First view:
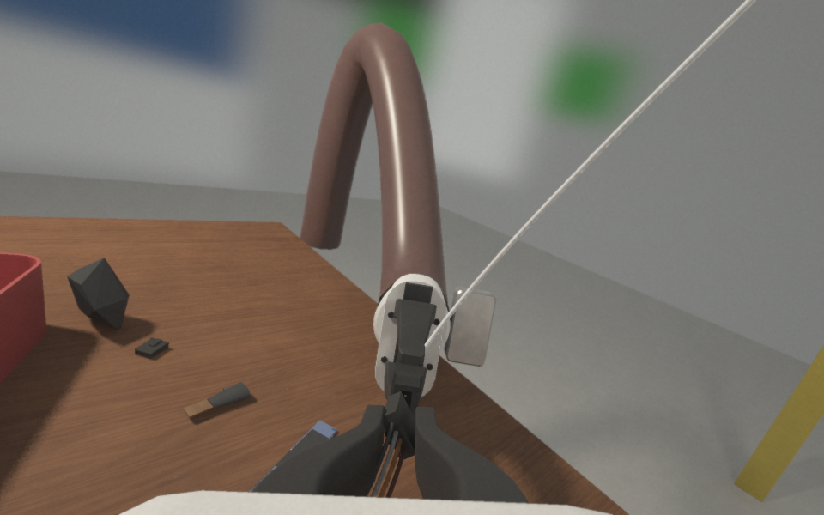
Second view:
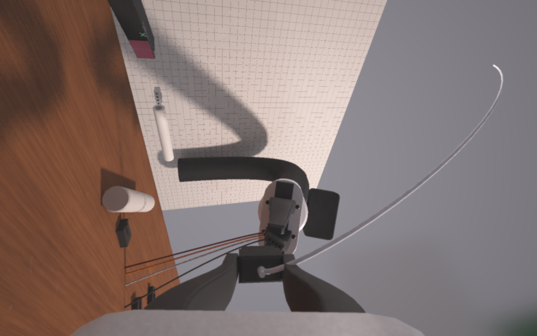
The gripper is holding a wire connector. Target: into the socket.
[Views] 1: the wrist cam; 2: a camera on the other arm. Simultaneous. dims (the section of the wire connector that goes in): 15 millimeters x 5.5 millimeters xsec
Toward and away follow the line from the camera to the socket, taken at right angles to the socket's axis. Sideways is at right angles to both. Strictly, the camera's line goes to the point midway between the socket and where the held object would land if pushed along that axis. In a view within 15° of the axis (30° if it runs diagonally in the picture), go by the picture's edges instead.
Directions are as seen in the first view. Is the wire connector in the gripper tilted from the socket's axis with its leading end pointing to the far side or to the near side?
Far side
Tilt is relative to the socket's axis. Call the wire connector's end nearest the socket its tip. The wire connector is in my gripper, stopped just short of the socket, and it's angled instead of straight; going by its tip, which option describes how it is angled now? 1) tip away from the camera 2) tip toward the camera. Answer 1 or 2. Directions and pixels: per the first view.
1
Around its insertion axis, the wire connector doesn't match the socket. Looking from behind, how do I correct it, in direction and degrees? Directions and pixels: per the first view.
Clockwise by 35°
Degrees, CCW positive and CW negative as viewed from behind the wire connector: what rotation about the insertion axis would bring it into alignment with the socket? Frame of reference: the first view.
-35°
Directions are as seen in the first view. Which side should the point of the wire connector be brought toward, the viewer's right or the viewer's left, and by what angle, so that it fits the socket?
The viewer's left, 2°
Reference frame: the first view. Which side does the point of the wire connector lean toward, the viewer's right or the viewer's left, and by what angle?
The viewer's right, 2°
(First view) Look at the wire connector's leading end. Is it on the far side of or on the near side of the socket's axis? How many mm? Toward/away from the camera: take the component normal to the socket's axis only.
Near side, 15.1 mm
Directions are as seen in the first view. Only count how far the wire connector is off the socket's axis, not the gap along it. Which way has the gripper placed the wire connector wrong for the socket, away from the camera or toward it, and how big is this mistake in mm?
Toward the camera, 15.1 mm.
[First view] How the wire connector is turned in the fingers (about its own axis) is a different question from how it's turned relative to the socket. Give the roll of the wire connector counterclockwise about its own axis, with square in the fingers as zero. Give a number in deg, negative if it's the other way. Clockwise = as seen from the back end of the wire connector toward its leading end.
+27
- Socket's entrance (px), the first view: (403, 406)
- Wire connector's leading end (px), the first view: (403, 410)
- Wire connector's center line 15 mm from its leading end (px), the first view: (399, 430)
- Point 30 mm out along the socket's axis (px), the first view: (399, 449)
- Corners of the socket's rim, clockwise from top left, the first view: (399, 390), (412, 392), (407, 422), (395, 420)
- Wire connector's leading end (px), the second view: (274, 243)
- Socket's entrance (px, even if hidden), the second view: (257, 254)
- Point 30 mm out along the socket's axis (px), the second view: (254, 241)
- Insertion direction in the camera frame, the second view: [0.12, -0.02, -0.99]
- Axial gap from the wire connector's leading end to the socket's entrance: 27.4 mm
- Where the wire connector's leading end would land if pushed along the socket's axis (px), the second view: (280, 255)
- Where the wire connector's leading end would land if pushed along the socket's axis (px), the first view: (406, 376)
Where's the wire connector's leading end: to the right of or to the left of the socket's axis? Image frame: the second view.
Right
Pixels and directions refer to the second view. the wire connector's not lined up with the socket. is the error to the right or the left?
to the right
